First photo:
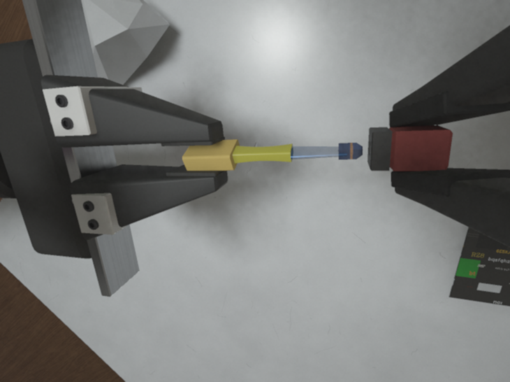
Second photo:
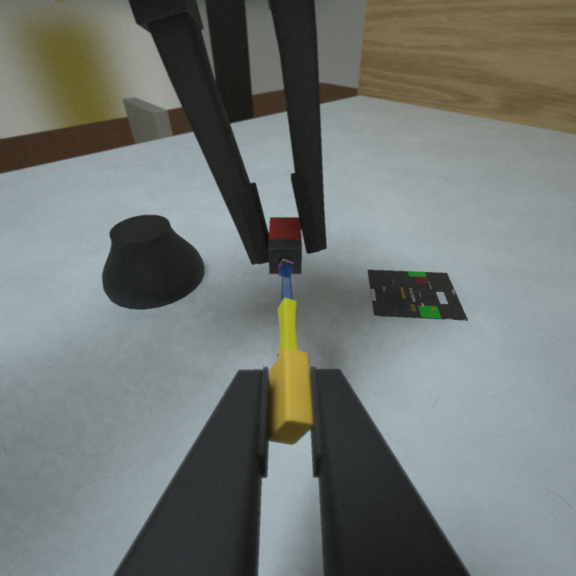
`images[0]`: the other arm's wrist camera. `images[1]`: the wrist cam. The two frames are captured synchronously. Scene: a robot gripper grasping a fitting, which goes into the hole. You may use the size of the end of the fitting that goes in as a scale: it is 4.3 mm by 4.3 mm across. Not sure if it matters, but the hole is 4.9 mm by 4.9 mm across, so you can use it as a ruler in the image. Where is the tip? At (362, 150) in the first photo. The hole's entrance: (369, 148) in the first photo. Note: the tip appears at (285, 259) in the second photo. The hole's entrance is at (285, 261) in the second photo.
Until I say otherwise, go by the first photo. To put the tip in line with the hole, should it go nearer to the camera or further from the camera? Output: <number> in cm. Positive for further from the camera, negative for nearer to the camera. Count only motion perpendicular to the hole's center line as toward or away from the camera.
0.32
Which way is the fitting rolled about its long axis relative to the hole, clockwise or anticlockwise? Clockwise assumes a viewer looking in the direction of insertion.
clockwise
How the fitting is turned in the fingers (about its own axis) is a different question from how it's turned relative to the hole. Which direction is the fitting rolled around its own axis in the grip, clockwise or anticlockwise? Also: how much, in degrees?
Hard to tell from this view: probably between 42 degrees clockwise and 15 degrees clockwise. A closer look or another angle would help.
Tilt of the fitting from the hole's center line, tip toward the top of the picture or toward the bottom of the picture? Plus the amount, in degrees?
1 degree up
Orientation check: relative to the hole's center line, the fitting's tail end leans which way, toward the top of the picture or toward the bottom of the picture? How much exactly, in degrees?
1 degree down
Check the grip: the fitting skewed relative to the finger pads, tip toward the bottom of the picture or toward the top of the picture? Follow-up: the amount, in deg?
1 degree up
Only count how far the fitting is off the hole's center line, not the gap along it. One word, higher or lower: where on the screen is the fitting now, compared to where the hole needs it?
lower
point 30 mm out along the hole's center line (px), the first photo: (286, 149)
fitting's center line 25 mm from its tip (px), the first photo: (291, 152)
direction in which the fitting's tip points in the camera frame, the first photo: [0.96, 0.00, -0.28]
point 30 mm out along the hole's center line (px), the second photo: (285, 318)
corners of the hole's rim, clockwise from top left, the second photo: (278, 257), (291, 257), (291, 266), (279, 266)
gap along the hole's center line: 0.25 cm
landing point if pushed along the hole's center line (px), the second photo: (285, 255)
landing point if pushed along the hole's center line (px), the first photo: (370, 150)
